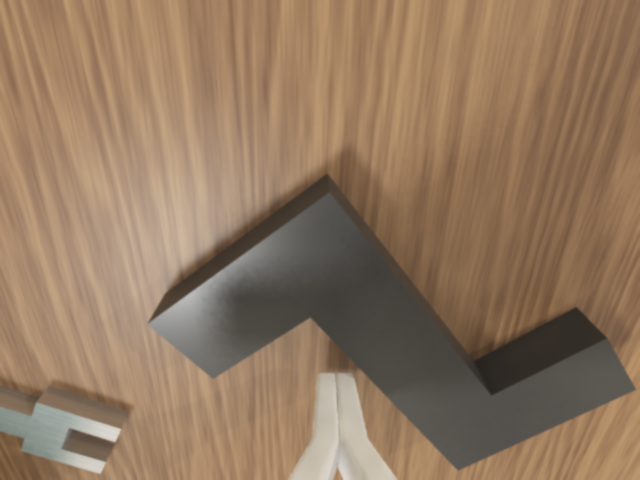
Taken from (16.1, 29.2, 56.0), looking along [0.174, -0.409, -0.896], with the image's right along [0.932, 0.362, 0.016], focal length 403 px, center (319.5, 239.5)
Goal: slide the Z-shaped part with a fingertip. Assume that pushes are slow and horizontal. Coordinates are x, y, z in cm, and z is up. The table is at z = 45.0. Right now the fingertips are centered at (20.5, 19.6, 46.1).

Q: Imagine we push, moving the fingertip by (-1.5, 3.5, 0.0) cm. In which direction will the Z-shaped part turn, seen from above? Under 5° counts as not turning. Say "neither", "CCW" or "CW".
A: CW
